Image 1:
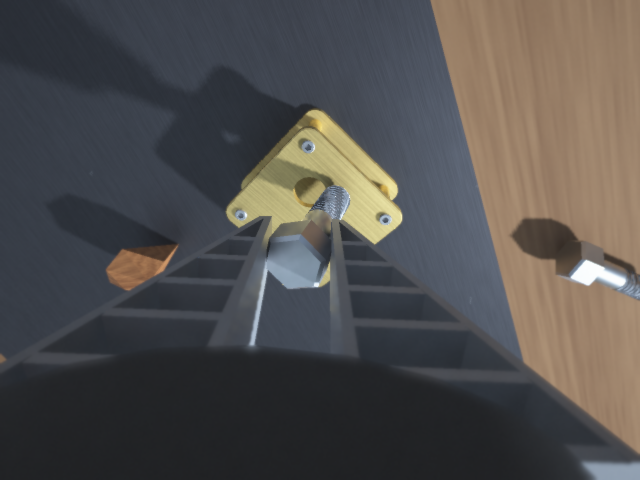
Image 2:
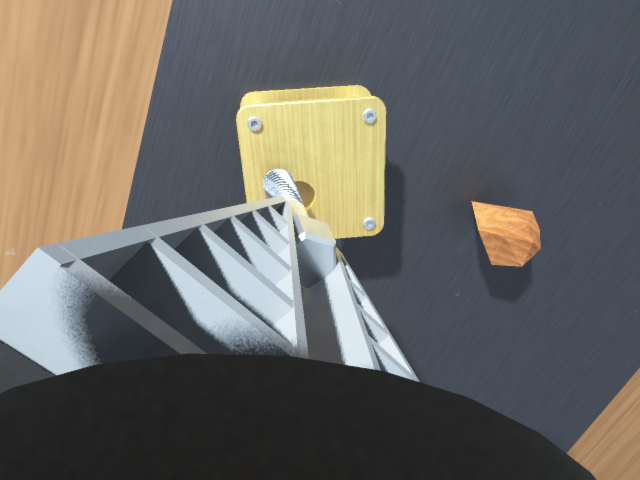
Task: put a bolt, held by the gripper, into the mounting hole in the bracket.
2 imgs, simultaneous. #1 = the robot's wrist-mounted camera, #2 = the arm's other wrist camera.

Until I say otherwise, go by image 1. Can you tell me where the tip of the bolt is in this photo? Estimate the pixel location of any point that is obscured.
(336, 198)
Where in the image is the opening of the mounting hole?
(309, 192)
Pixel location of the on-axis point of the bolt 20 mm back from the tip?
(319, 224)
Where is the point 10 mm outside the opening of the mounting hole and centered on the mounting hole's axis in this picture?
(306, 205)
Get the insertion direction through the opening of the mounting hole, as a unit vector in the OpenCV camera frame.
[0.09, -0.50, 0.86]
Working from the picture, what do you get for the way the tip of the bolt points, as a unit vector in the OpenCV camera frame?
[0.29, -0.47, 0.83]
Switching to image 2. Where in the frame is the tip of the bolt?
(277, 182)
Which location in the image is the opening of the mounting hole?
(298, 197)
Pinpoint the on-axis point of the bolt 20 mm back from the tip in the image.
(289, 214)
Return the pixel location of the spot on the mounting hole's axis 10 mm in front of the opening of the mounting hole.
(300, 208)
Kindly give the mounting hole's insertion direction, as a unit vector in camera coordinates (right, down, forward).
[-0.10, -0.45, 0.89]
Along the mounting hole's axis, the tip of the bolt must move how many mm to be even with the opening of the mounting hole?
3.3 mm
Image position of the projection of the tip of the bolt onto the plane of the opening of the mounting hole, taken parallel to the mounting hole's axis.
(277, 178)
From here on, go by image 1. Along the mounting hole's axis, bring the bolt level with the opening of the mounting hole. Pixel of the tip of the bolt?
(337, 194)
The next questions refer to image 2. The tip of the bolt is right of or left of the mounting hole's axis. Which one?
left
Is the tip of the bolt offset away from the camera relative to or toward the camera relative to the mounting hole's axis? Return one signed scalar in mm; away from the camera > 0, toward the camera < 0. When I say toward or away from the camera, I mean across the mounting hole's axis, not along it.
-7.1
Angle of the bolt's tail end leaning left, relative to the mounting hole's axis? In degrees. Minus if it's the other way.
-7
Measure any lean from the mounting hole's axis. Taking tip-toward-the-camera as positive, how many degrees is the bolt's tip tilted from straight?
10 degrees
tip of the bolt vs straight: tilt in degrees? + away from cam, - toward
-10°
